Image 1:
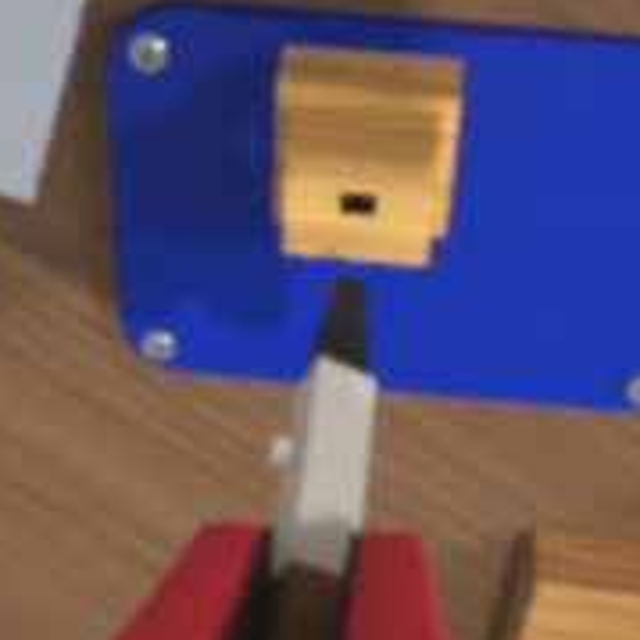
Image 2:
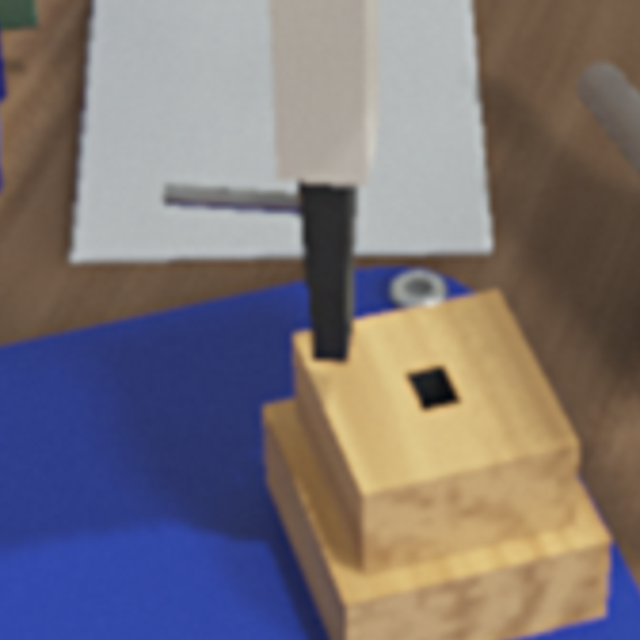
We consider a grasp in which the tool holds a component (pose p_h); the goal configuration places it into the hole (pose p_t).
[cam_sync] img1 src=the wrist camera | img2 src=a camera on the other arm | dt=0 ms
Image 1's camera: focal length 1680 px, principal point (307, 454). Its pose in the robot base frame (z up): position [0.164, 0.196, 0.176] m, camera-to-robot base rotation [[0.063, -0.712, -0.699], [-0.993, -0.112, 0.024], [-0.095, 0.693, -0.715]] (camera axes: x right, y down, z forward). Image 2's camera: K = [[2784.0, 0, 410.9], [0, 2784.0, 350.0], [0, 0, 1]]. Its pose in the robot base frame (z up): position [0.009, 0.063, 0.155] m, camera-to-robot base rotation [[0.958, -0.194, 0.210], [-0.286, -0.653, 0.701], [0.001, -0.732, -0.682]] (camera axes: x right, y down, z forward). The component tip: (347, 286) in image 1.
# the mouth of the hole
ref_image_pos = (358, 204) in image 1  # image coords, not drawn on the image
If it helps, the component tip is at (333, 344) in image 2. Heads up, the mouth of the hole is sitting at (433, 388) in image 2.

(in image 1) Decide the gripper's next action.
Roll the component 24.2 degrees anticlockwise, as seen from its rear end. Shift the component 7.2 mm toward the viewer. Then push it straight in.

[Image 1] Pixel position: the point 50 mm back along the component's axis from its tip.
(306, 621)

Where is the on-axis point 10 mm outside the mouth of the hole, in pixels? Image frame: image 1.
(351, 258)

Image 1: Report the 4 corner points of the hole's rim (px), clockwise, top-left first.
(340, 191), (377, 195), (375, 216), (339, 213)

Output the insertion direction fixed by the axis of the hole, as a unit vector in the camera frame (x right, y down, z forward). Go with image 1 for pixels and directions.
[0.09, -0.69, 0.71]

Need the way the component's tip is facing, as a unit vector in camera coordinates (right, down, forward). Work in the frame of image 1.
[0.09, -0.69, 0.71]

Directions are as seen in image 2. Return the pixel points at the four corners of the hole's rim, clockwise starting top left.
(404, 373), (443, 364), (462, 402), (422, 412)

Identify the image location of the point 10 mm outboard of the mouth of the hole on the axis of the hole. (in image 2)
(434, 281)

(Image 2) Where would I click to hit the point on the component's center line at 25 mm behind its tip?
(325, 51)

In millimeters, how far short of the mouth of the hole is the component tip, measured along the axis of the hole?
5.9 mm

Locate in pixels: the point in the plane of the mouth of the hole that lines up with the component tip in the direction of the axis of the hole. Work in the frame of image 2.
(334, 406)

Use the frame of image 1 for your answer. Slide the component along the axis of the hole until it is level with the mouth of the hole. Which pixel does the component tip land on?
(351, 254)

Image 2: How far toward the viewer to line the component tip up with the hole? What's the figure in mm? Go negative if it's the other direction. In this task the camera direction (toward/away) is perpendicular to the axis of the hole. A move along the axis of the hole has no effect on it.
-1.8

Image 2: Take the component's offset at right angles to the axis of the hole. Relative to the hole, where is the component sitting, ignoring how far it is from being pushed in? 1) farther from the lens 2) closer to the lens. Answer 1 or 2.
2
